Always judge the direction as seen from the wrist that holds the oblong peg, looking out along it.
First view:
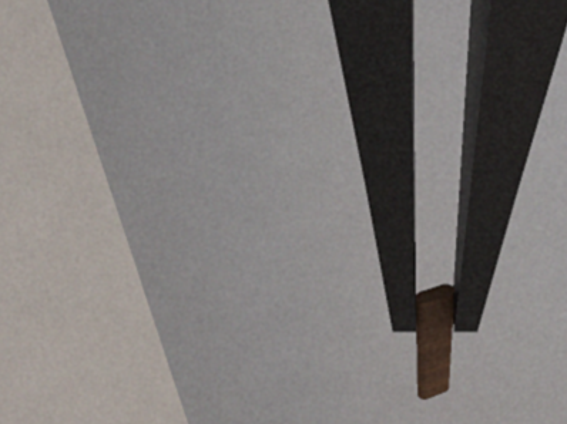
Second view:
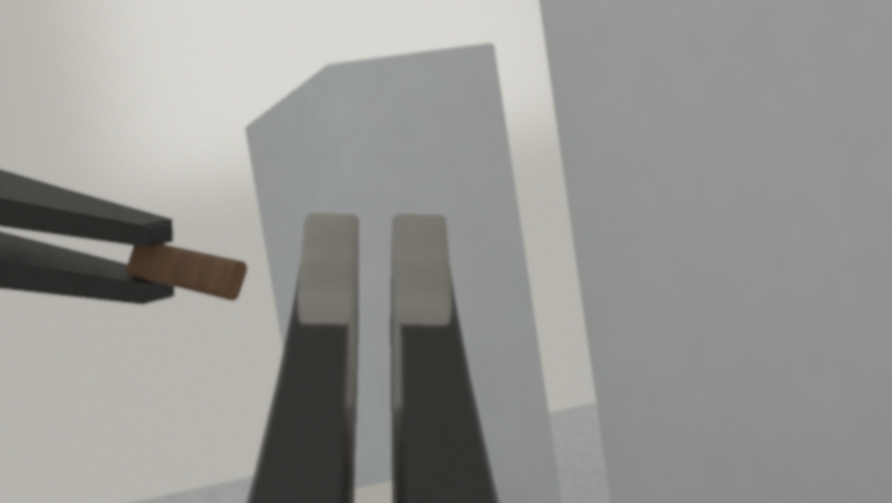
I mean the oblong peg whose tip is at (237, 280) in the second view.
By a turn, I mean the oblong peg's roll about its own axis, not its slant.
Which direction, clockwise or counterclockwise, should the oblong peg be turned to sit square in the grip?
Clockwise

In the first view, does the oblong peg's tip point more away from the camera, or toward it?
Away

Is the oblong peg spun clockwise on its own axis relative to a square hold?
No
